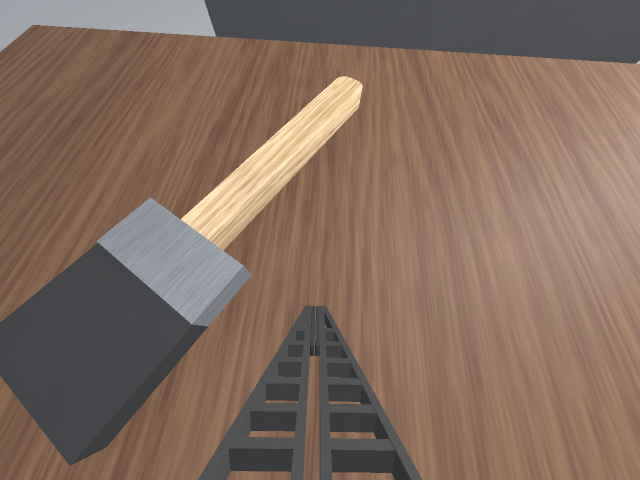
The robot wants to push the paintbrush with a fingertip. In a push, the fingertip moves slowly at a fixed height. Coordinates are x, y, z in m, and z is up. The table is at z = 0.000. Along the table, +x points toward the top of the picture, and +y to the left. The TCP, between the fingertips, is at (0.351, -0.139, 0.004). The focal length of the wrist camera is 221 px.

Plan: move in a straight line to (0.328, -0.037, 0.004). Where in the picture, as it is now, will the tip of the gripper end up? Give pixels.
(18, 379)

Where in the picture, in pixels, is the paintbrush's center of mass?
(208, 229)

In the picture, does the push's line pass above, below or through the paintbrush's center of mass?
Below it

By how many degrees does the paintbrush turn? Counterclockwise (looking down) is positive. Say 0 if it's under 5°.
-18

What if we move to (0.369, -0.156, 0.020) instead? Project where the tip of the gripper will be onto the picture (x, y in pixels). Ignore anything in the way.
(362, 254)
